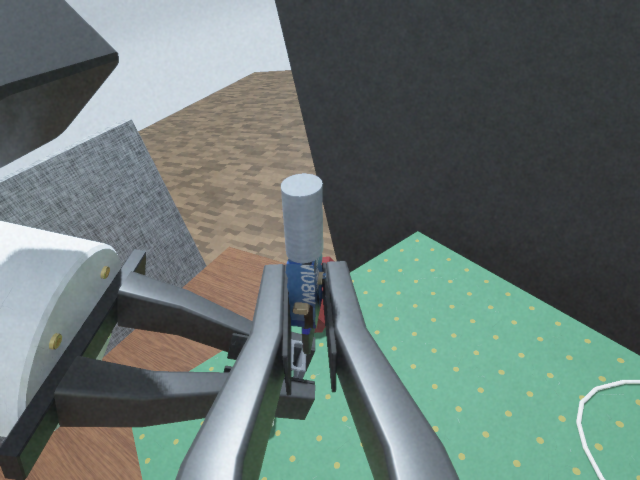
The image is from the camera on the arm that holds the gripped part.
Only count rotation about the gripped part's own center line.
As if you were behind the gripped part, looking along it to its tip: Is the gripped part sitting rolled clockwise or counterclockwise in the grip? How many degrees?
12 degrees clockwise

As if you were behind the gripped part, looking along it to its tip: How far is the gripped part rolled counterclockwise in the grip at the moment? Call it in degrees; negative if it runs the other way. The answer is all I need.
-12
